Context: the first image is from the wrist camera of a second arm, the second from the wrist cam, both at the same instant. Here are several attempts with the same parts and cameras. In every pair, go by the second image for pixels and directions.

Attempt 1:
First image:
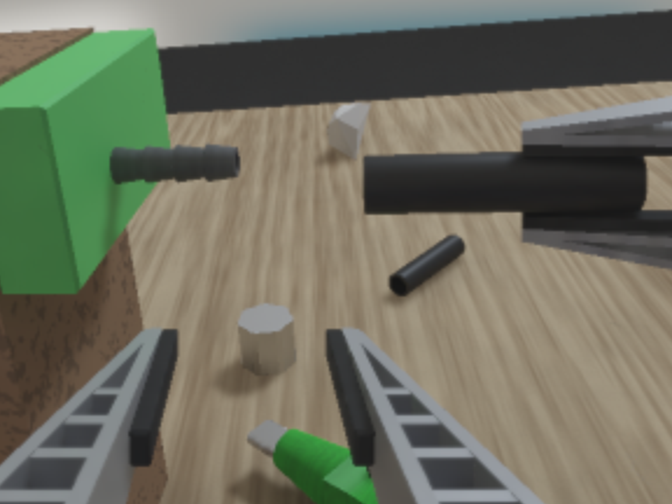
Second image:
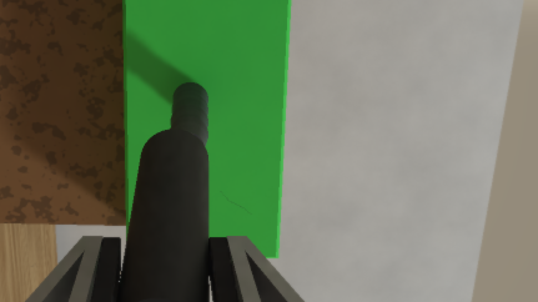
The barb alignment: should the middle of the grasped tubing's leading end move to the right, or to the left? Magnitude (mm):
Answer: Right, 2.3 mm

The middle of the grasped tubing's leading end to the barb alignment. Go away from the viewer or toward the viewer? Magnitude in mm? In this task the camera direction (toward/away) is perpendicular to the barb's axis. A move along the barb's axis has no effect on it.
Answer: Away, 9.3 mm
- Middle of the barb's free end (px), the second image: (188, 147)
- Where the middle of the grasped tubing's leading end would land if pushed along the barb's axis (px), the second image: (179, 101)

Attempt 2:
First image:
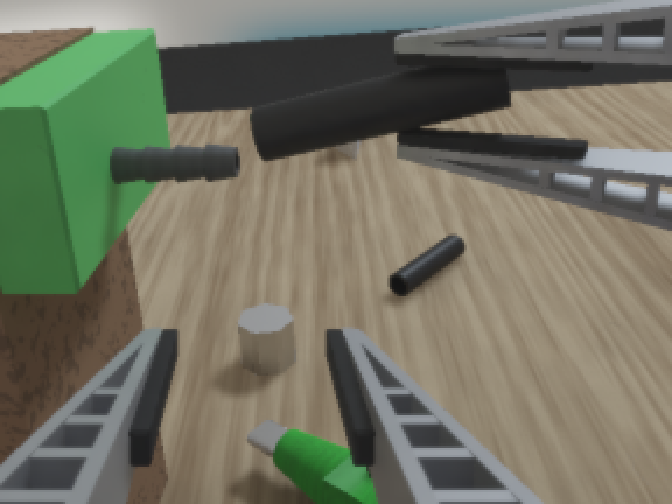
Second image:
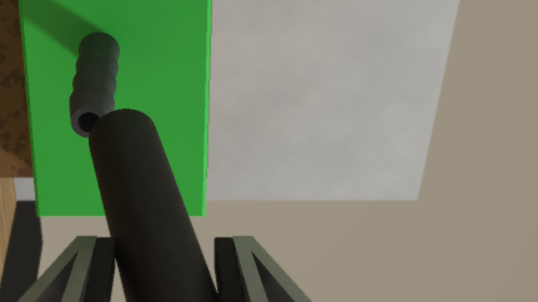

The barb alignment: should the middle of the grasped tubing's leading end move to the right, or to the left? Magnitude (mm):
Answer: Left, 5.7 mm

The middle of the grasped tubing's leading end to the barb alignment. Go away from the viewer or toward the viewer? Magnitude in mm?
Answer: Away, 1.0 mm
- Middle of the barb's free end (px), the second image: (89, 122)
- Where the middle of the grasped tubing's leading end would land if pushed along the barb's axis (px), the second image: (124, 121)

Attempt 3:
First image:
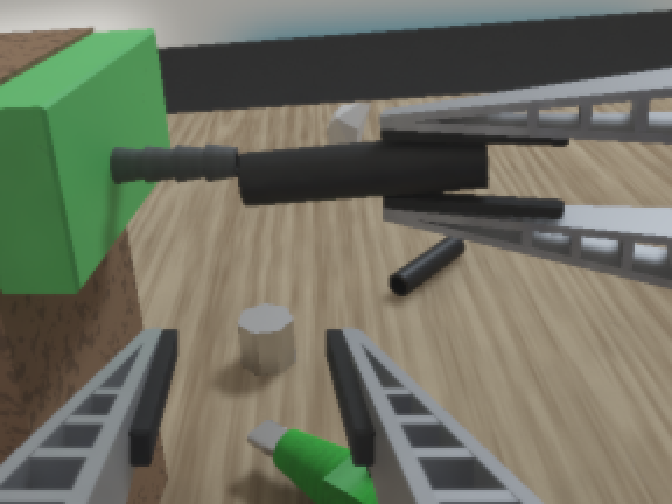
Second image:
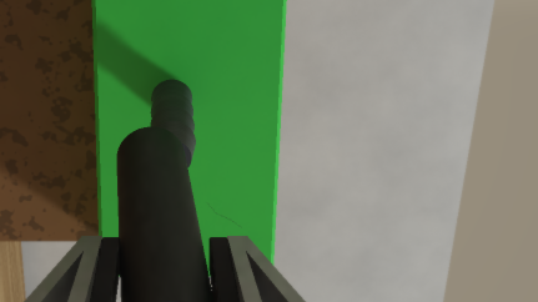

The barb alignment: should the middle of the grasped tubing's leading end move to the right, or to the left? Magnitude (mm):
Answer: Right, 3.6 mm

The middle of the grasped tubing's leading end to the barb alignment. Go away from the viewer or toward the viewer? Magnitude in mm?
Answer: Away, 0.7 mm
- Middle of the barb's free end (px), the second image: (173, 158)
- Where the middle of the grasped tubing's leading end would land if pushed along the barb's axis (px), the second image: (150, 154)

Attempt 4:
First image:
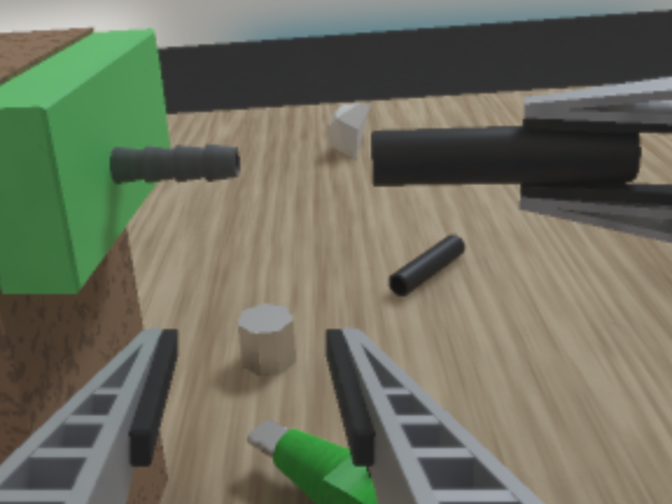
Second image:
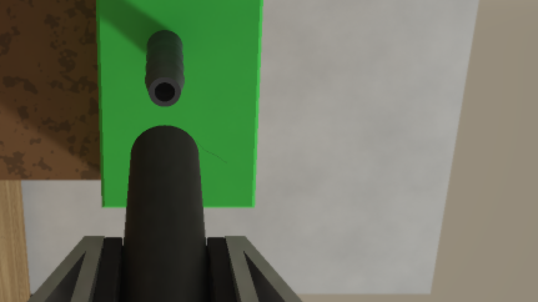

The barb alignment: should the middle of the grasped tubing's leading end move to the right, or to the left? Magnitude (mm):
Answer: 0.0 mm

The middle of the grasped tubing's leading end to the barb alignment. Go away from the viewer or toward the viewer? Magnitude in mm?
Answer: 0.0 mm
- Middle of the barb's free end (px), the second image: (164, 92)
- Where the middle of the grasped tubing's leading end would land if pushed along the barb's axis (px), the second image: (164, 92)

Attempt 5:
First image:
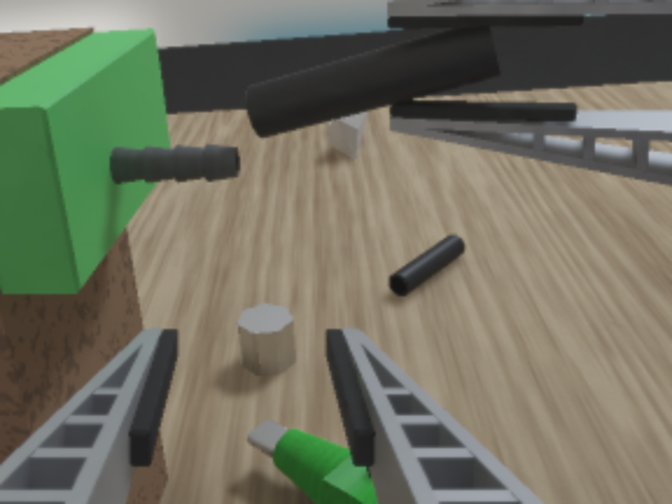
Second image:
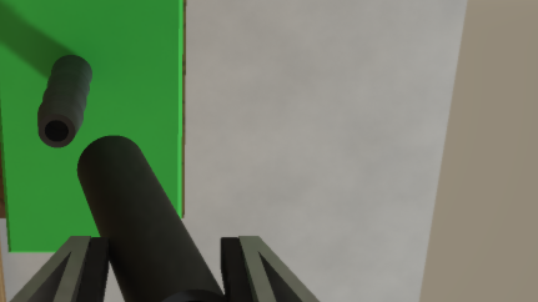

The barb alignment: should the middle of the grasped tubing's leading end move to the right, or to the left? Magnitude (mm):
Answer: Left, 9.8 mm

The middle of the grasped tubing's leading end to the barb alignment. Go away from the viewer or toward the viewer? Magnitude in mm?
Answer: Toward, 2.7 mm
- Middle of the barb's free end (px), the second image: (56, 131)
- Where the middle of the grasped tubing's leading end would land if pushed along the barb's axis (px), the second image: (112, 156)
